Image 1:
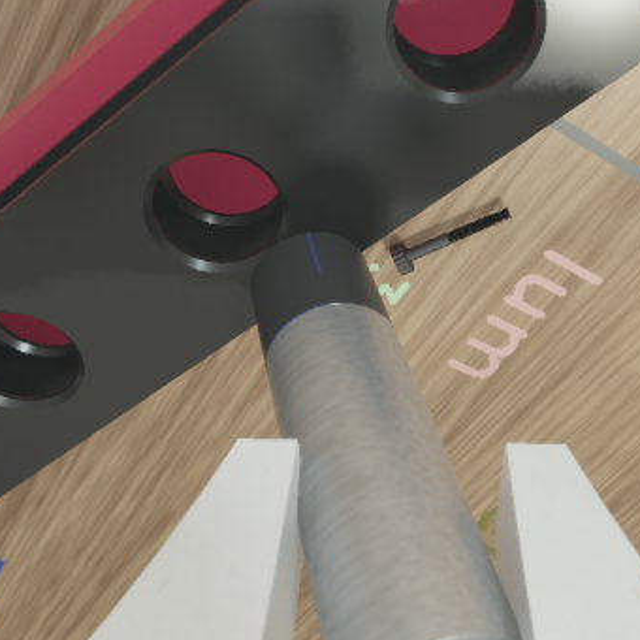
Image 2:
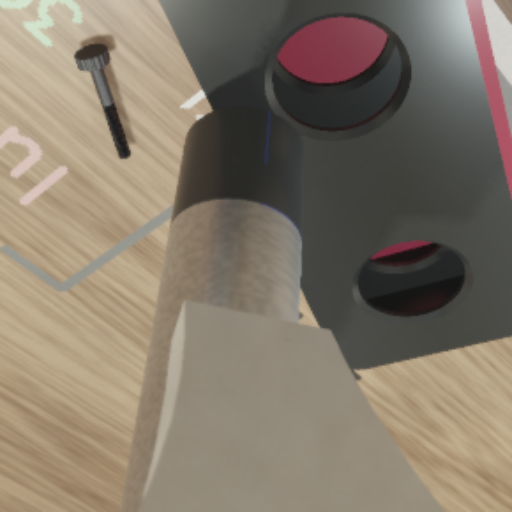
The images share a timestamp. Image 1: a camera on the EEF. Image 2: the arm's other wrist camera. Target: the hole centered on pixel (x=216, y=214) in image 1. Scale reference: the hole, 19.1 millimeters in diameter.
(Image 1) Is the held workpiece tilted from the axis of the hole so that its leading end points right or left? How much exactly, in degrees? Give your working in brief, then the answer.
Leading end at (309, 281)
50 mm back along its center line: (395, 557)
If it were straight, that would be at (300, 568)
The difference has a component of 93.5 px right
At about 9.6 px/mm, that's 93.5 / 9.6 = 9.7 mm
Its tail end leans asin(9.7 / 50) = 11° that way, so its leading end points left
Answer: 11 degrees left
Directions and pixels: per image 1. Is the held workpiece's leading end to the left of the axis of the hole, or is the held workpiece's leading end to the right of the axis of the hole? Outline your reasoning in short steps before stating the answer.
Leading end at (309, 281), hole at (216, 214)
Gap along the axis ≈ 3.5 mm
Pushed straight in, it lands at (310, 268)
Its miss has a component of 99.1 px right
Scale that way ≈ 6.67 px/mm
Offset = 99.1 / 6.67 = 14.9 mm
Answer: right
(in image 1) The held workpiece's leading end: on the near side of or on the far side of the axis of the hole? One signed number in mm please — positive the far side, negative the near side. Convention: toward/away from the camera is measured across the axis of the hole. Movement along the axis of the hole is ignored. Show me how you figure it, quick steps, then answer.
Image 1: leading end at (309, 281), hole at (216, 214)
Image 2: leading end at (244, 149), hole at (337, 80)
Let g be the gap along the axis, d the offset away from image 1's camera, and s the offset to the right in image 1
s ≈ 14.9 mm
In image 1 it looks 7.0 mm out along the axis: 0.53 g + 0.84 d - 0.1 s = 7.0
In image 2 it looks 7.5 mm out along the axis: 0.51 g - 0.54 d + 0.67 s = 7.5
Solving: g = 3.5 mm, d = 7.9 mm
Answer: 7.9
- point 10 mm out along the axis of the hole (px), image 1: (208, 251)
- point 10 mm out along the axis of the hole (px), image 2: (343, 117)
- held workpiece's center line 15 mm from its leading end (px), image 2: (236, 226)
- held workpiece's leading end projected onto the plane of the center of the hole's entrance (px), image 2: (244, 136)
